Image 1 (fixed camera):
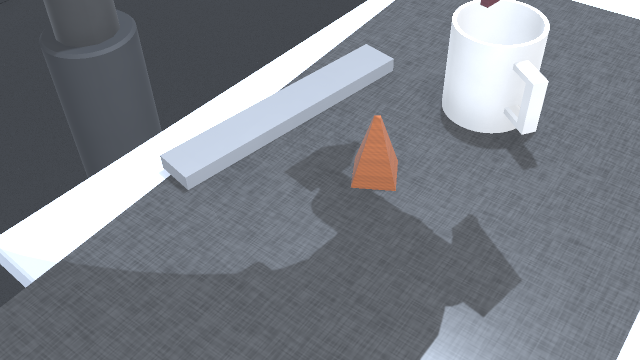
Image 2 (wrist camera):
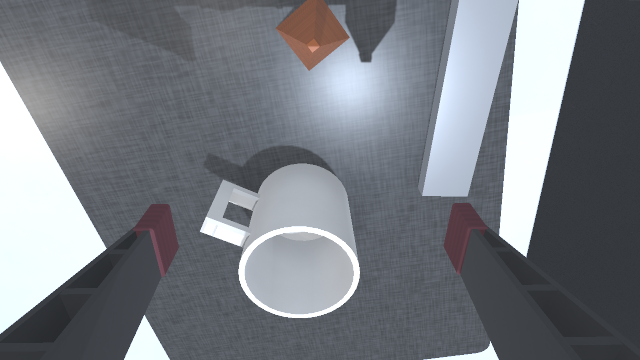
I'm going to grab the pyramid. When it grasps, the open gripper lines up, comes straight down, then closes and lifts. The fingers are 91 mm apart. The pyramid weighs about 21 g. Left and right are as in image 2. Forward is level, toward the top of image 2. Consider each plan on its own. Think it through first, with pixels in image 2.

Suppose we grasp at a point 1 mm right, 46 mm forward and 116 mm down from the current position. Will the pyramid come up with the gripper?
Open fingertips: (231, 36) and (395, 37)
Their height above the table: 29 mm
Way in: clear.
The fingers overlap it by 25 mm from their tips.
Width at the pads: 24 mm
Once gripped, the pads press on it about 20° from head-on.
Weight: about 21 g
Center of mass: (313, 36), 1 mm horizontally from the middle of where it's gripped
The pads can hold that.
Answer: Yes

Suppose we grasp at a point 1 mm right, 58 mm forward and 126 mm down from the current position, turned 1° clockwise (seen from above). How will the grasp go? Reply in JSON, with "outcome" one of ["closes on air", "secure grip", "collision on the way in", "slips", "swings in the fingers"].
Open fingertips: (231, 8) and (392, 13)
Their height above the table: 20 mm
Way in: clear.
The fingers overlap it by 27 mm from their tips.
They meet a corner or a slope.
That's too steep for friction to hold.
Answer: {"outcome": "slips"}
